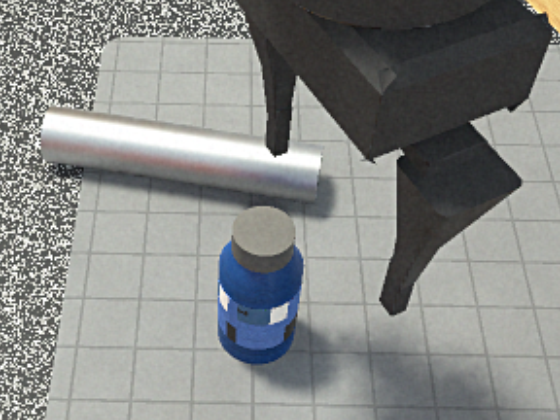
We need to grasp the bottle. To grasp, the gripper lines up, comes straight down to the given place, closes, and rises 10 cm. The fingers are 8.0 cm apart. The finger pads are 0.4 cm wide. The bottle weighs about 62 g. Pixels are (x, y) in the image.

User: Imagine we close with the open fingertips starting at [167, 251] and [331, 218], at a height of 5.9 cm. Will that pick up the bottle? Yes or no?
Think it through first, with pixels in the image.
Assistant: Way in: clear.
The fingers overlap it by 0.8 cm from their tips.
They meet a corner or a slope.
That's too steep for friction to hold.
Answer: No
